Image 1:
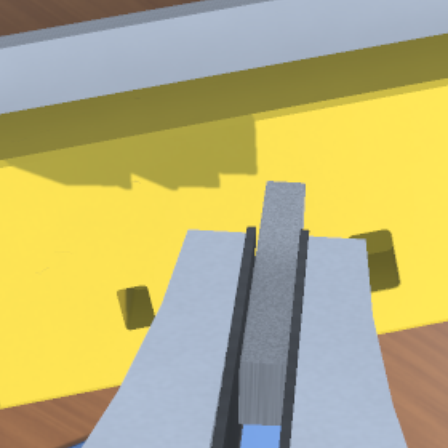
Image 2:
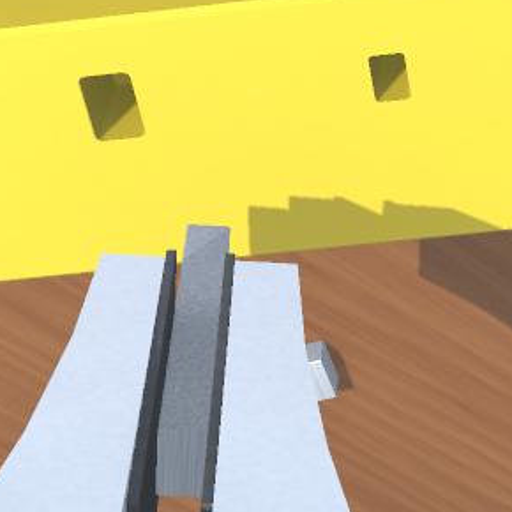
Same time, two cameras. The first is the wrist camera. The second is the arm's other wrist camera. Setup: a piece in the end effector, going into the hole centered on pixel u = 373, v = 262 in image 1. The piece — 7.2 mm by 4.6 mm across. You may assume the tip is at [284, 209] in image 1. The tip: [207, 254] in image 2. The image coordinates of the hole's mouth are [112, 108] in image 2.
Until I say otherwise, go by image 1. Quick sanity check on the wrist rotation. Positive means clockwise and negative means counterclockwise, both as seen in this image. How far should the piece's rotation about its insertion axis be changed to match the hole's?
-14°
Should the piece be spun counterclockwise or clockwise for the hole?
Counterclockwise
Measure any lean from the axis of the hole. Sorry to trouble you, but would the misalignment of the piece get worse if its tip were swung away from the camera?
No
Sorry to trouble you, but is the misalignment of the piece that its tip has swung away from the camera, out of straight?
No
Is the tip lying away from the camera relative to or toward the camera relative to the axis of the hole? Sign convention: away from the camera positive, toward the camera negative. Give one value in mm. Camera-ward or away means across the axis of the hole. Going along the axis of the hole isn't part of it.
-12.5
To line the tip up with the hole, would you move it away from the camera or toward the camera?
away
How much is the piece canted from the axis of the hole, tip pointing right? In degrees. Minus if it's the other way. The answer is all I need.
4
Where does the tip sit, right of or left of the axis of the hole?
left
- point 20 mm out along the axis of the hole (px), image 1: [385, 331]
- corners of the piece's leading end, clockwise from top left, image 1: [266, 180], [305, 183], [303, 236], [264, 234]
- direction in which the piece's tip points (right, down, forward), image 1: [-0.07, -0.47, 0.88]
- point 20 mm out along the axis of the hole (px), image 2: [77, 215]
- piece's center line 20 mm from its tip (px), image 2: [195, 358]
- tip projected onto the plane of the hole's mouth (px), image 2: [218, 200]
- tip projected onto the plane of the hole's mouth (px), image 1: [284, 178]
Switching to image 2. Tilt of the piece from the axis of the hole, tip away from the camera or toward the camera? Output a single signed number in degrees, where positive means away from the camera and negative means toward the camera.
8
